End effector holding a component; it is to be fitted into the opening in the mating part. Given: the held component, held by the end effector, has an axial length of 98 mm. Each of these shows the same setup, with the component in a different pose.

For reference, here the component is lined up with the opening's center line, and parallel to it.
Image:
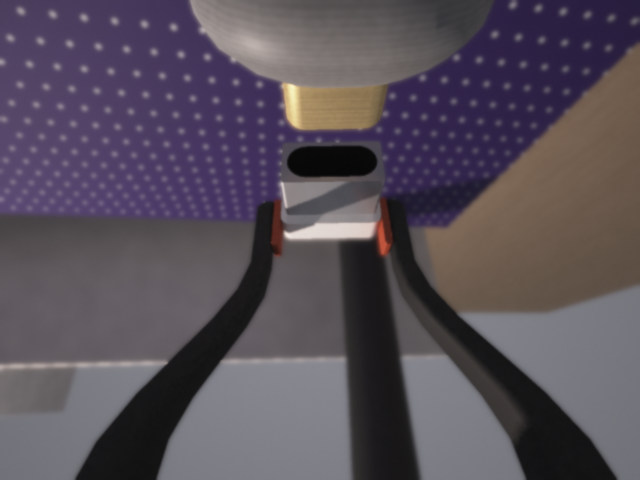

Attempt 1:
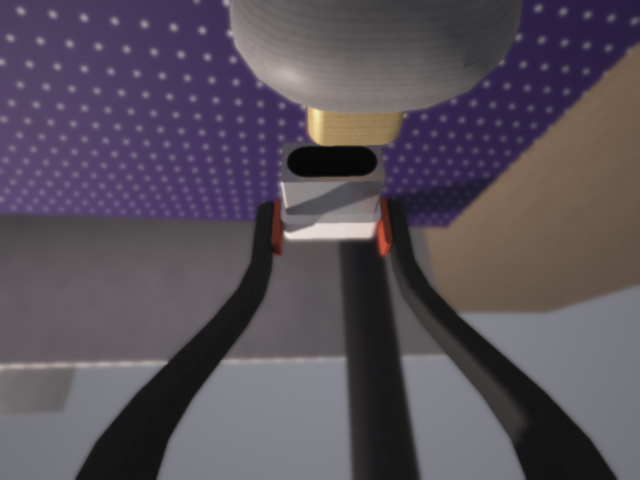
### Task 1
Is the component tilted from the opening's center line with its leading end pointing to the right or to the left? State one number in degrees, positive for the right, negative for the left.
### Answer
0
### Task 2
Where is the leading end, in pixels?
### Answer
[353, 133]
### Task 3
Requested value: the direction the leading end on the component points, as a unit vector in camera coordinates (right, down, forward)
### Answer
[0.01, 0.46, 0.89]
